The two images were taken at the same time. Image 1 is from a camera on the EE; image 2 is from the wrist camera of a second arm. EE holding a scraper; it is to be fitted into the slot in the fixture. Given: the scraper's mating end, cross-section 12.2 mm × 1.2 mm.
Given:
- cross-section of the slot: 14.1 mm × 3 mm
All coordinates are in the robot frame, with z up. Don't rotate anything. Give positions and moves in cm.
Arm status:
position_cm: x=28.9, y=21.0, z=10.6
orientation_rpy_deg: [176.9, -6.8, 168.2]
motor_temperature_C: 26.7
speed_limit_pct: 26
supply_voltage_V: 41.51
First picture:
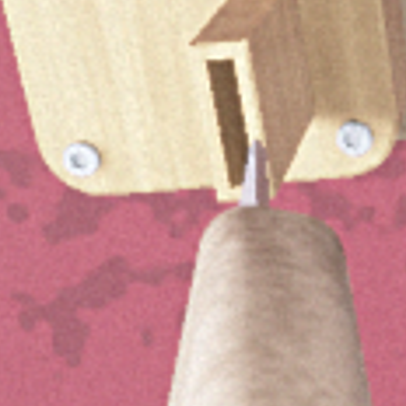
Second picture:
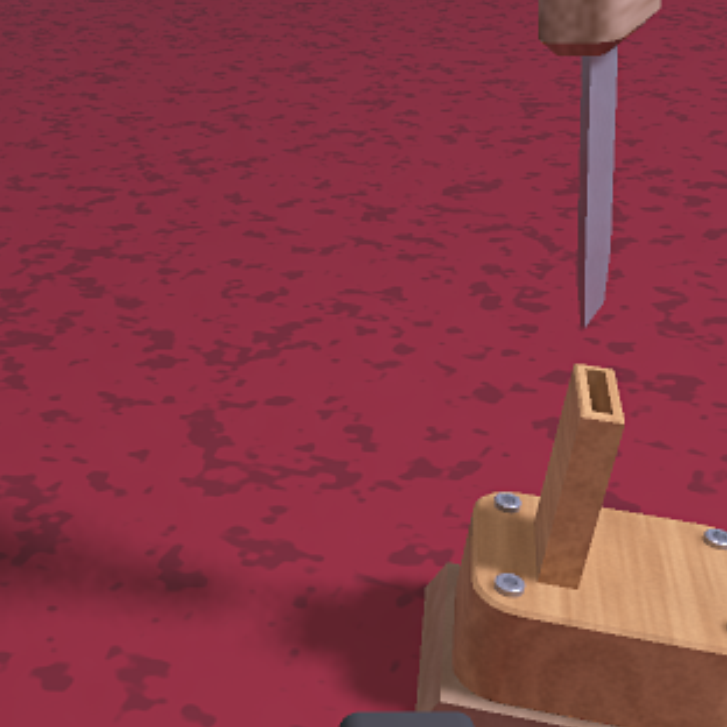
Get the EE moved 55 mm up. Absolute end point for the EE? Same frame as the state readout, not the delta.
x=28.9, y=21.0, z=16.1

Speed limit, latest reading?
26%
